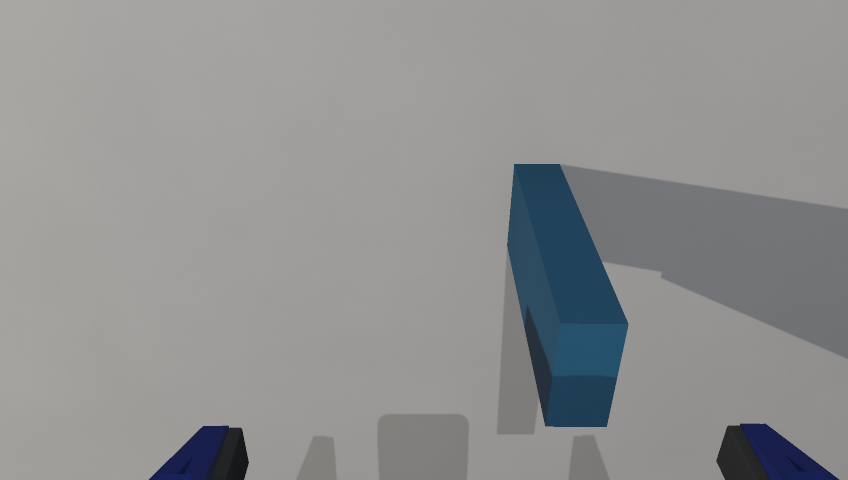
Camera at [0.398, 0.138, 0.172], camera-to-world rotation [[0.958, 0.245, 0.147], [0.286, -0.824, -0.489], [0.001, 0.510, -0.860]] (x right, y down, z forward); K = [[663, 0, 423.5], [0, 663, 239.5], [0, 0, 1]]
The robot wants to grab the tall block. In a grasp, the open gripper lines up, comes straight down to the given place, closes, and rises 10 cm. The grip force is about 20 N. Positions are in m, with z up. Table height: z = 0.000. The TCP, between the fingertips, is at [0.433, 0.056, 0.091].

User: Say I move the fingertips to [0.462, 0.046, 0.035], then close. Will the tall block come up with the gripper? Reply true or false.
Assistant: true

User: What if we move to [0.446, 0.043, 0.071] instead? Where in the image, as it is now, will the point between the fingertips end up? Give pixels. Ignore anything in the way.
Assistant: [511, 422]
